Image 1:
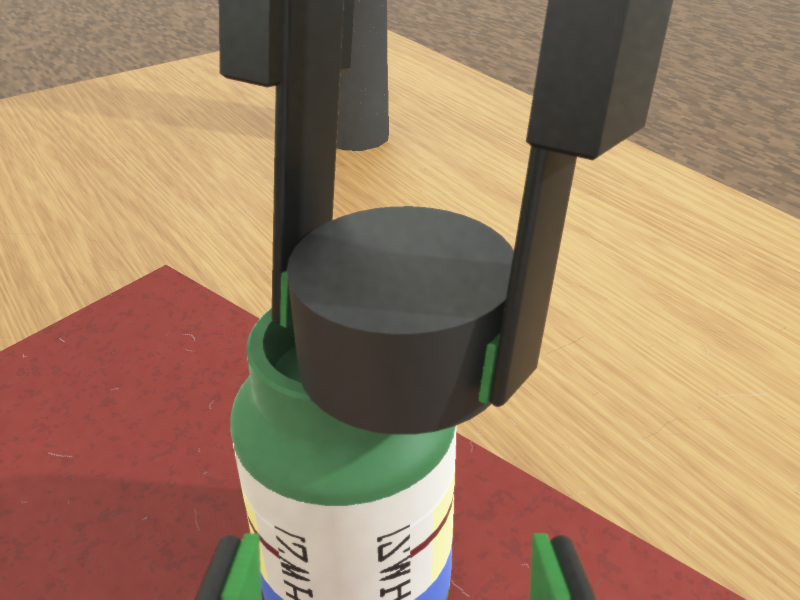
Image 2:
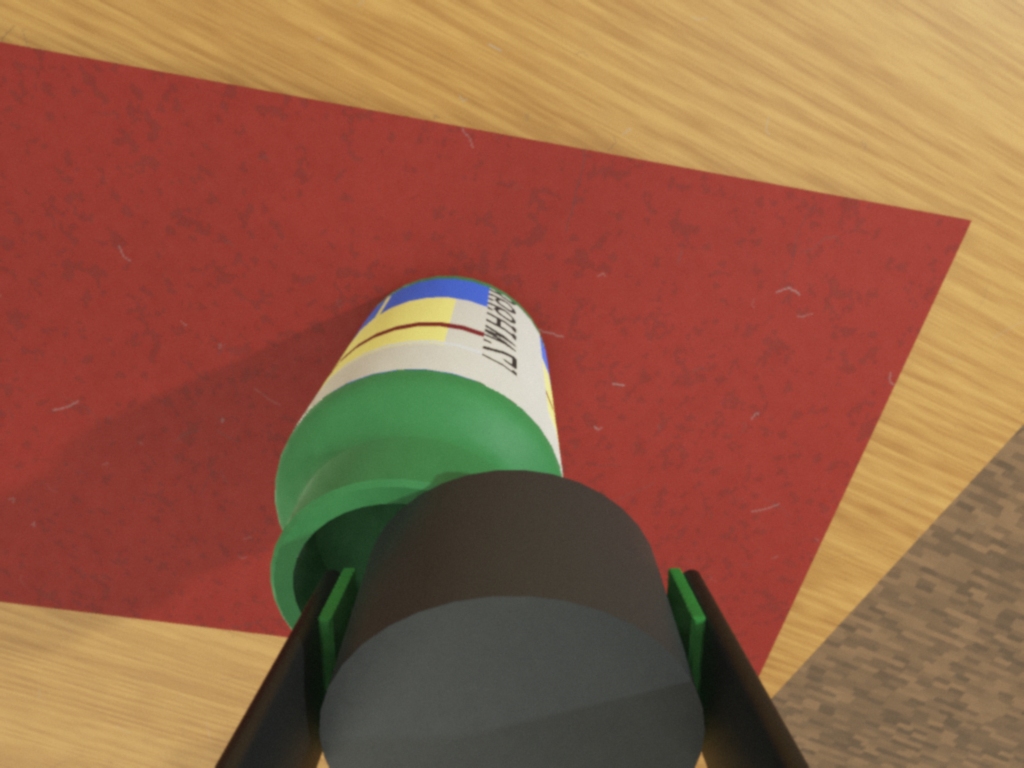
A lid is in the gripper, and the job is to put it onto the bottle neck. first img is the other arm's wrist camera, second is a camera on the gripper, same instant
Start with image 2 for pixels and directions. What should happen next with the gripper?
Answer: Shift the lid 19.8 mm to the left and 2.5 mm away from the viewer. Then slide it straight on.
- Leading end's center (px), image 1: [403, 359]
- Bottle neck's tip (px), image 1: [338, 336]
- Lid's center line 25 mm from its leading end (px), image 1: [402, 277]
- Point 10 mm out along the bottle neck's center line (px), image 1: [335, 305]
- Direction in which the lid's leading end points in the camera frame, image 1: [0.02, 0.81, 0.59]
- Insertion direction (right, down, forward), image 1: [0.02, 0.81, 0.59]
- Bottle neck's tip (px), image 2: [401, 593]
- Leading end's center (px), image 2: [512, 594]
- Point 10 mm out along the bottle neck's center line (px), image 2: [392, 636]
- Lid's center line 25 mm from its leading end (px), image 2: [511, 717]
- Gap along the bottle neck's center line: 0.4 mm
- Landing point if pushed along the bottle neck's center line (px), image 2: [512, 592]
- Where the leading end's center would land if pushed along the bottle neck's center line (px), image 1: [404, 360]
